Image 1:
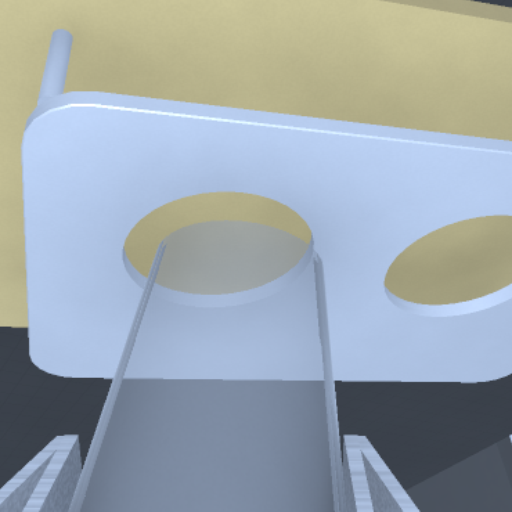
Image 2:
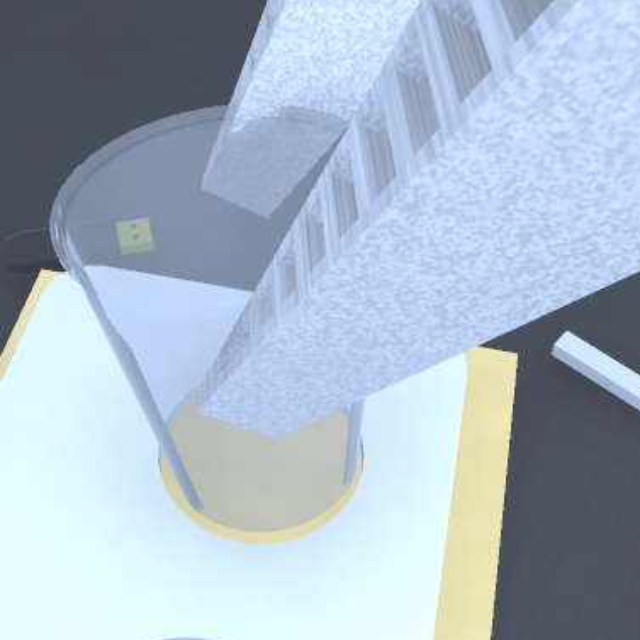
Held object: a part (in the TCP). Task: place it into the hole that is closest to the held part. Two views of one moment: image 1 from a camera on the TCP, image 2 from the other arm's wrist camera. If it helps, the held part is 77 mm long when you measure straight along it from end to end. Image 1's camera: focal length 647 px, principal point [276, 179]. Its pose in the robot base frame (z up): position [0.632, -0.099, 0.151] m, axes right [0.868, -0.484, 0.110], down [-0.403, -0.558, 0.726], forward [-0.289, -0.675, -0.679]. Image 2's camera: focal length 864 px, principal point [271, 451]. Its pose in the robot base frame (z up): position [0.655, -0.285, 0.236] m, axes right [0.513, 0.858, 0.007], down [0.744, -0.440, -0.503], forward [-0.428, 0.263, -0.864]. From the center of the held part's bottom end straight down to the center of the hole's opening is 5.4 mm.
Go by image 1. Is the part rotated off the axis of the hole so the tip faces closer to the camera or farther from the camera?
Closer
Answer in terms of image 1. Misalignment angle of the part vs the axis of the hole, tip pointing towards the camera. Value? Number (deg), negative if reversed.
+6
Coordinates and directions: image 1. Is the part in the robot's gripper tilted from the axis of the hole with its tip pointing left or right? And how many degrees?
Right, 10 degrees
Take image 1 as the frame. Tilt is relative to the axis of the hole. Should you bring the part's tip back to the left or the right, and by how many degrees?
The left, 10°
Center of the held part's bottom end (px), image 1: [239, 267]
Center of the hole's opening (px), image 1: [219, 255]
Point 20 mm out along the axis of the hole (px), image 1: [223, 316]
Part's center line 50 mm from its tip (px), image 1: [217, 455]
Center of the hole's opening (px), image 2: [261, 449]
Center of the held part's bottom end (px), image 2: [266, 457]
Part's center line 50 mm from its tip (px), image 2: [241, 305]
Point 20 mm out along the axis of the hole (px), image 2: [260, 408]
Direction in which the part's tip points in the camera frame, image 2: [0.10, 0.64, 0.76]
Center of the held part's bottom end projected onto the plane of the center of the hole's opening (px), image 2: [266, 467]
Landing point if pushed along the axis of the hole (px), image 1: [238, 251]
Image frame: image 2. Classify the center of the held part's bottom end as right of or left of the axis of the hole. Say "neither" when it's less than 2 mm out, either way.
neither
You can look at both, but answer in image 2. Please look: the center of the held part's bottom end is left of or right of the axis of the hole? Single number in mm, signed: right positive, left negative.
+1
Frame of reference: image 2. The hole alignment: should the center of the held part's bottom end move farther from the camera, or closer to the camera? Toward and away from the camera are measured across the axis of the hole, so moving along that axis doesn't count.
Farther
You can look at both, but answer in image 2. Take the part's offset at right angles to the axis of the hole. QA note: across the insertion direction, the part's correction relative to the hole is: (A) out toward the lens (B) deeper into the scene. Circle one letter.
B
